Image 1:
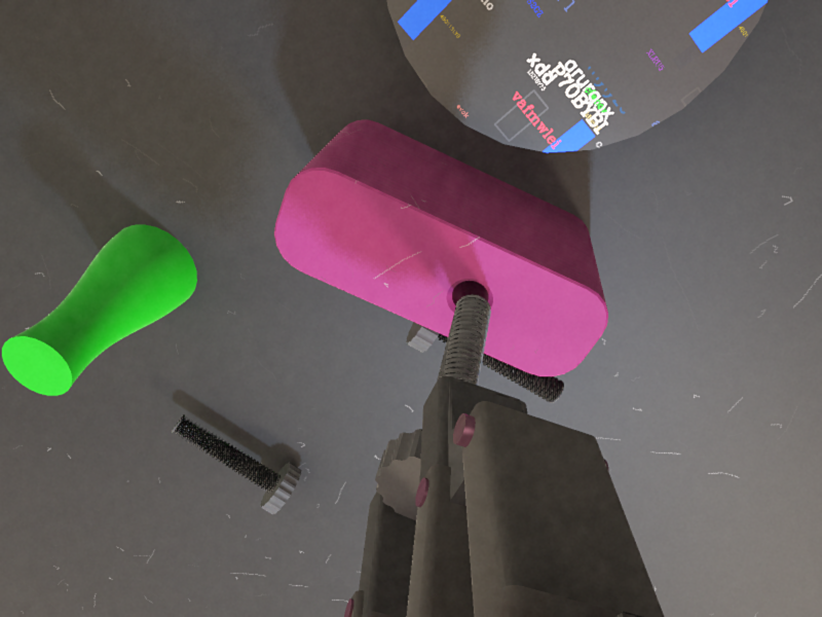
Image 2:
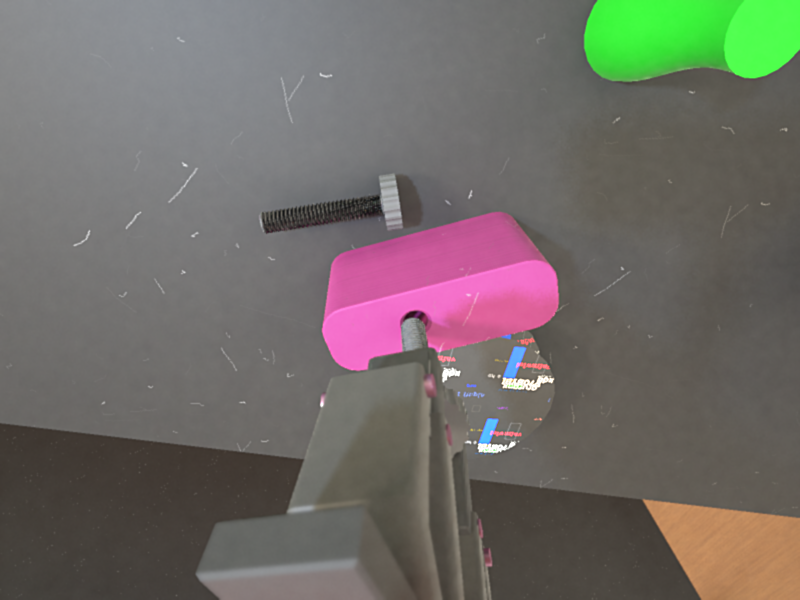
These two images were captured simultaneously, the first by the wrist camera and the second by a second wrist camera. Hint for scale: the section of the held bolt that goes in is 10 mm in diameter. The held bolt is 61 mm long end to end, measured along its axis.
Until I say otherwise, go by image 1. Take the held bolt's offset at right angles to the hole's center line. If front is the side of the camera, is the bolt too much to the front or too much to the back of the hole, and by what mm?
Too much to the back, 1 mm.

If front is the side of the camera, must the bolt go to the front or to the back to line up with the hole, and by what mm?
To the front, 1 mm.

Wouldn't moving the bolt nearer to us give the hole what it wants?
Yes

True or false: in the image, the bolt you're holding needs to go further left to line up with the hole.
True

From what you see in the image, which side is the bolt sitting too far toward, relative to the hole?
The right

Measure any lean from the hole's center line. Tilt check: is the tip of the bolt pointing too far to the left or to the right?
right

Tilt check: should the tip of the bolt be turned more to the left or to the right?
left

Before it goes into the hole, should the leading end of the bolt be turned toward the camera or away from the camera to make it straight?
away

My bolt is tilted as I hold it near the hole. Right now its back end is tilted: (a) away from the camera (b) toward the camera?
a
